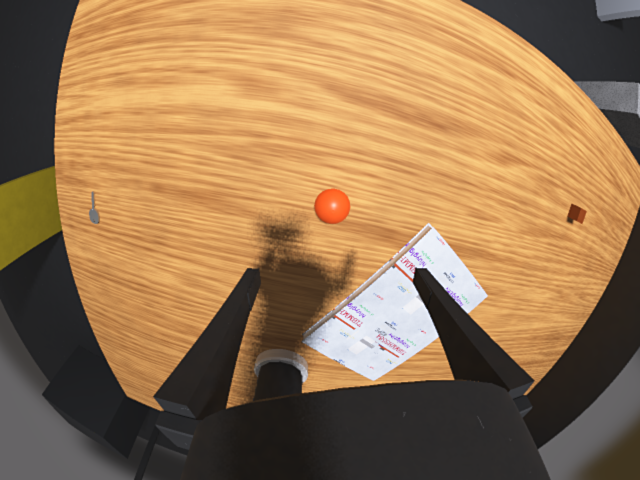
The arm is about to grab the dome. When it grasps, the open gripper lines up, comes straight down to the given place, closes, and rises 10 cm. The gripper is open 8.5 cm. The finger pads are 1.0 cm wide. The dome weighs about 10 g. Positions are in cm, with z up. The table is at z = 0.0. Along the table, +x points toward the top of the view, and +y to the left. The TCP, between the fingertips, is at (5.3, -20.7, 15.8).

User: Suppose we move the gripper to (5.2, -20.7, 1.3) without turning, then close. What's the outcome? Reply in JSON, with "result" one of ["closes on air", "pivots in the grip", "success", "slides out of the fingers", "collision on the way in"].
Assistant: {"result": "slides out of the fingers"}
